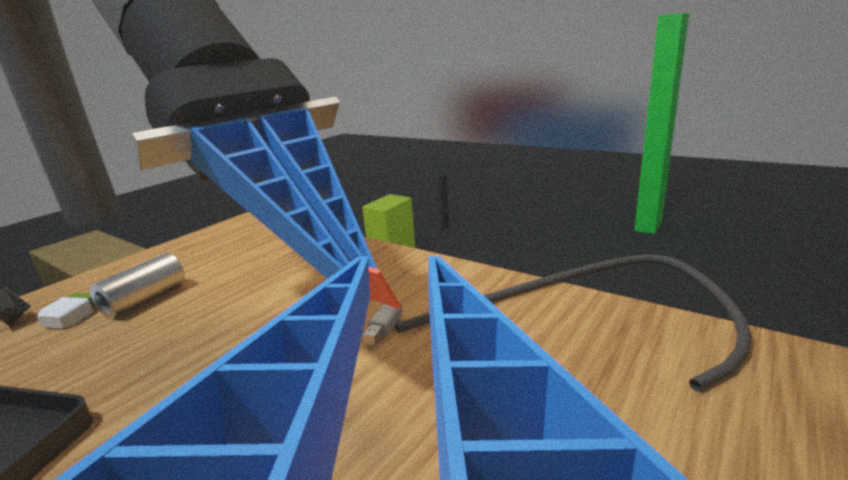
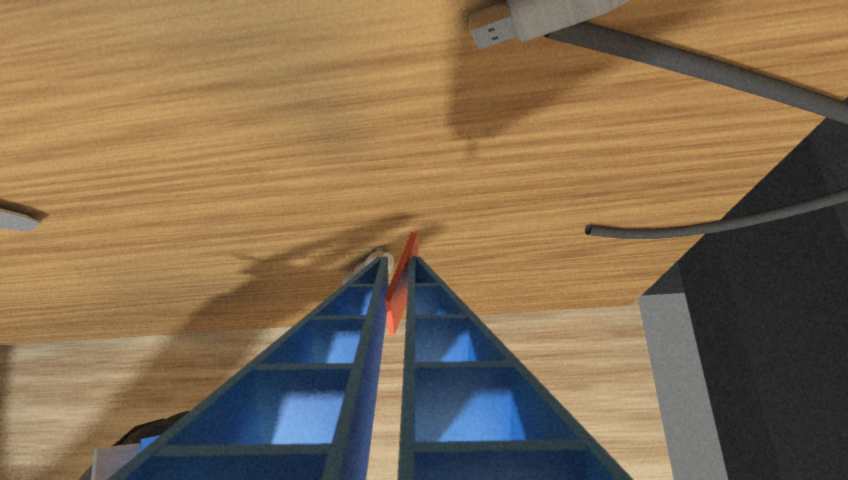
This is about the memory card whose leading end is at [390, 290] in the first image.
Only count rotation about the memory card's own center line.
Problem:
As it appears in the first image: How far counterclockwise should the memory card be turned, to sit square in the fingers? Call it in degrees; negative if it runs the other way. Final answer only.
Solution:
-19.9
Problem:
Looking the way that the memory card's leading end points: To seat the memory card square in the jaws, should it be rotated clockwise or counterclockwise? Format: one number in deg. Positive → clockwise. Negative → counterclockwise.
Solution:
-19.9
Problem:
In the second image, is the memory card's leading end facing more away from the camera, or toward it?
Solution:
Away
